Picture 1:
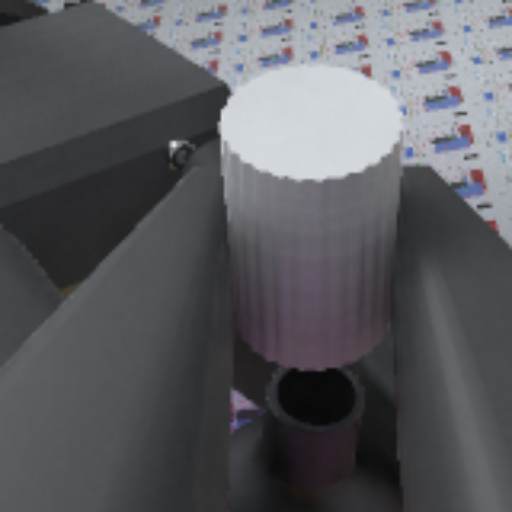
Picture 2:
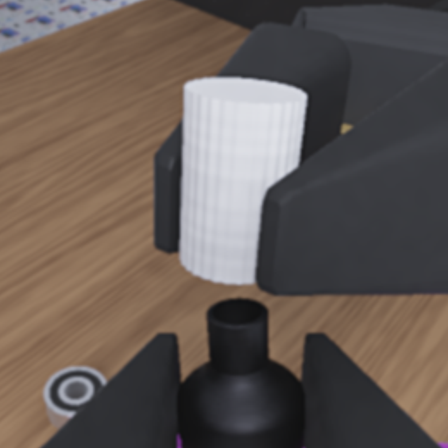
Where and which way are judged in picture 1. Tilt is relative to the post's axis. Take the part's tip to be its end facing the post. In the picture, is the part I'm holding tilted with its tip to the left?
No
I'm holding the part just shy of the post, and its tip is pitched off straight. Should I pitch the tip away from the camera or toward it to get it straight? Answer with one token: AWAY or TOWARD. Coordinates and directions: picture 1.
TOWARD
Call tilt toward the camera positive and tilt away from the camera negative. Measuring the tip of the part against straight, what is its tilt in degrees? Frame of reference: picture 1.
-3°
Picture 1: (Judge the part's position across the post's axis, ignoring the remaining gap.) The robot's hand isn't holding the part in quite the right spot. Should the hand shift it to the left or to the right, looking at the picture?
It should shift it to the right.
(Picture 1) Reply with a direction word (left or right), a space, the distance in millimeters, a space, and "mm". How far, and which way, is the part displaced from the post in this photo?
left 2 mm
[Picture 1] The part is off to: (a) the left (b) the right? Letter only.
a
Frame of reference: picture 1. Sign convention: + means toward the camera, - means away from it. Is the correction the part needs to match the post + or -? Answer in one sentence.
The correction is +.
